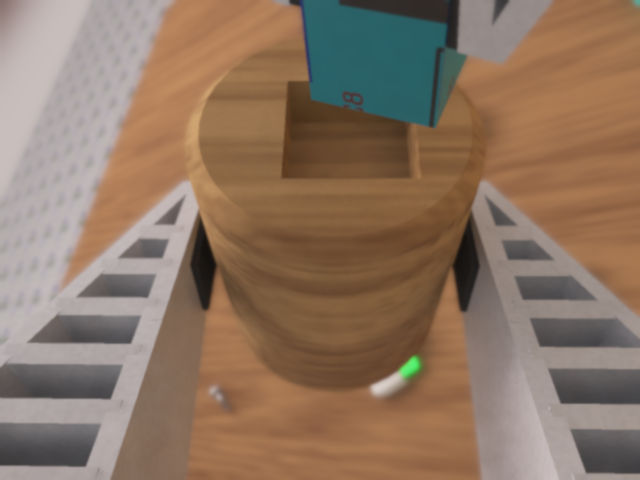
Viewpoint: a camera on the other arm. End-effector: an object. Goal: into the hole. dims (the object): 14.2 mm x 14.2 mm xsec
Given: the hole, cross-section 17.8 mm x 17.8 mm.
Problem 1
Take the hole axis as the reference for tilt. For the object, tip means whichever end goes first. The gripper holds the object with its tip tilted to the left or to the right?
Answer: The tip is tilted to the right.

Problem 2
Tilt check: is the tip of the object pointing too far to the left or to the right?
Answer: right

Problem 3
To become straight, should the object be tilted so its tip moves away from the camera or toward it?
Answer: It should be tilted so its tip moves away from the camera.

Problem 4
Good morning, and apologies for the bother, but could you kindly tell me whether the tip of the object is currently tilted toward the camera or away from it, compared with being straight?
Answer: Toward

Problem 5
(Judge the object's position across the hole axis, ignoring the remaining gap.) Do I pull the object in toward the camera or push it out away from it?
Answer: Push it out away from the camera, 3 mm.

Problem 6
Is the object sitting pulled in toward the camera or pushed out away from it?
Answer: Pulled in toward the camera, 3 mm.

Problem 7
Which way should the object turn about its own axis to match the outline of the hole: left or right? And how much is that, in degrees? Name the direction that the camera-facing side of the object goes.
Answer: Right, 22.4°

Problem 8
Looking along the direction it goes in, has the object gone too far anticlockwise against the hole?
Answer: No

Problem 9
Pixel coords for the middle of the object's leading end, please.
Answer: (393, 79)

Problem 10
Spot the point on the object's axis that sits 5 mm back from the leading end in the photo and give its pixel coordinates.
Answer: (394, 41)

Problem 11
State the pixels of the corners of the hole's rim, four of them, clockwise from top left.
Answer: (287, 81), (411, 80), (421, 178), (281, 178)

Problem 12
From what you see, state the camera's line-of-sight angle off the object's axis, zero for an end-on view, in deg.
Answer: 50.5°

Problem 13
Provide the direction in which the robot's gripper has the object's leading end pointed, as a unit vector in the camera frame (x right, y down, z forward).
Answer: [0.08, 0.58, 0.81]

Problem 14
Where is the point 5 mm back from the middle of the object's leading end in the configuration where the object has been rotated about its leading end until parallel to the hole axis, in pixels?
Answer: (397, 43)

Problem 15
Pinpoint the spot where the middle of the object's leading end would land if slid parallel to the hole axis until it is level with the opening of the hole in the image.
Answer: (385, 148)
